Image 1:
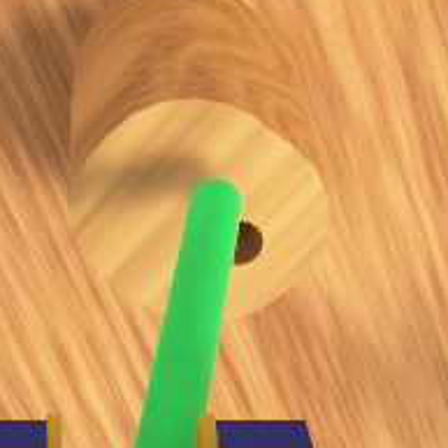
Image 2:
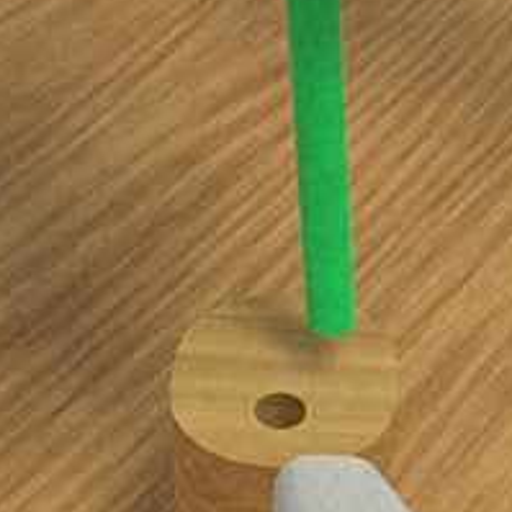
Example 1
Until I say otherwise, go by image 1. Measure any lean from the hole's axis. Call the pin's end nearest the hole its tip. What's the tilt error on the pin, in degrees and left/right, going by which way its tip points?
9° right
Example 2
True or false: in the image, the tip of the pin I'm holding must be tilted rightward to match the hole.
False
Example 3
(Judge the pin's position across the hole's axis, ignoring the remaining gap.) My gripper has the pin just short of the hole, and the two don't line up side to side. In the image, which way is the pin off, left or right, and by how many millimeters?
Left, 1 mm
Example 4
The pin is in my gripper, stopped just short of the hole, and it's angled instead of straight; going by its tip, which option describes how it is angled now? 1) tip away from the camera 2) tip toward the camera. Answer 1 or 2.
1
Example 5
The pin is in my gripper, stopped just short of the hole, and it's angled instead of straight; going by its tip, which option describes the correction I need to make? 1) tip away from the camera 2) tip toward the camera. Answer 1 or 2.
2
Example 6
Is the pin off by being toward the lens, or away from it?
Toward the lens, 9 mm.
